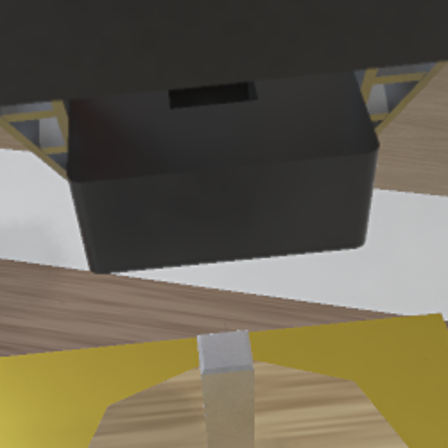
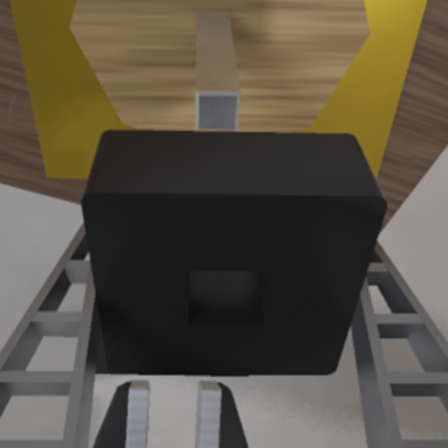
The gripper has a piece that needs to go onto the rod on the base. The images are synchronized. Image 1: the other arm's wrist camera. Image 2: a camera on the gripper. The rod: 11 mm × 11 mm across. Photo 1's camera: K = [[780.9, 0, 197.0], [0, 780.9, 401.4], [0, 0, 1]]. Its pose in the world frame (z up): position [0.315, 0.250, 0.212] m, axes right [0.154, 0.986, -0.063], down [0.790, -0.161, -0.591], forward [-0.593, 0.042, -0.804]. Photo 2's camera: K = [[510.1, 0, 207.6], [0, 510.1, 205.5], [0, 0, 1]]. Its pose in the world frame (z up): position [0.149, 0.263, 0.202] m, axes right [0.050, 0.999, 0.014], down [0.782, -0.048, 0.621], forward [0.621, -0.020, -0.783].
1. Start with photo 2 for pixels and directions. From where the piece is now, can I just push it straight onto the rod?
Yes. It's lined up and straight, so slide it straight on.
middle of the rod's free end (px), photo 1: [224, 349]
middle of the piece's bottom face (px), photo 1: [215, 175]
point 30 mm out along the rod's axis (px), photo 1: [219, 241]
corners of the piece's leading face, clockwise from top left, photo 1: [89, 114], [320, 91], [368, 249], [88, 277]
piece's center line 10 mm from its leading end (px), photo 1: [212, 121]
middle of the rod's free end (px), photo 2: [217, 112]
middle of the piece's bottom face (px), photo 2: [224, 229]
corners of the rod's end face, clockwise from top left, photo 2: [199, 95], [237, 95], [234, 129], [198, 128]
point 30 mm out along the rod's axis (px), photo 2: [221, 182]
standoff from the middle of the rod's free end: 44.5 mm
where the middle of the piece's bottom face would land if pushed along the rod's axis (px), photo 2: [217, 113]
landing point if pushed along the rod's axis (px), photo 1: [224, 350]
